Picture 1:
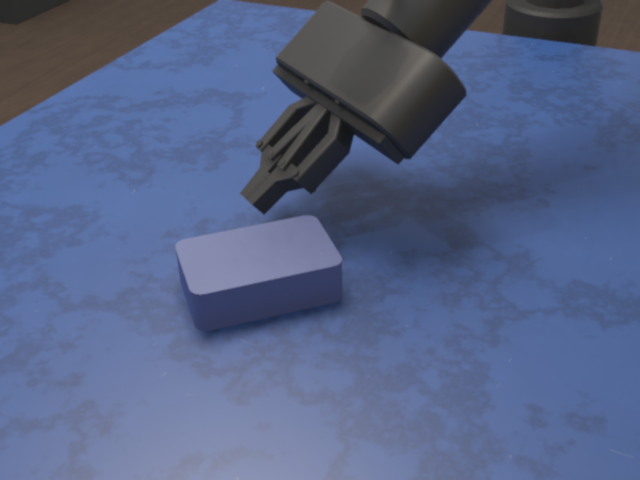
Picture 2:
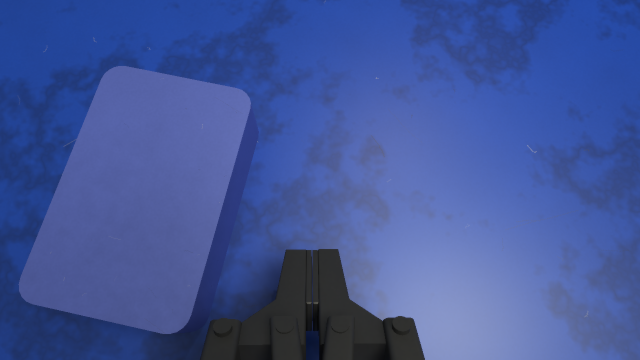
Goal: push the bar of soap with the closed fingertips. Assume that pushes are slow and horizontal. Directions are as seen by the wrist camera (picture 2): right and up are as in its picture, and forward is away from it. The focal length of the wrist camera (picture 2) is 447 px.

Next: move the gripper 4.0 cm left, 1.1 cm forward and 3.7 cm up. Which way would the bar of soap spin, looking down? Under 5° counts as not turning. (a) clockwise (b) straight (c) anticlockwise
c
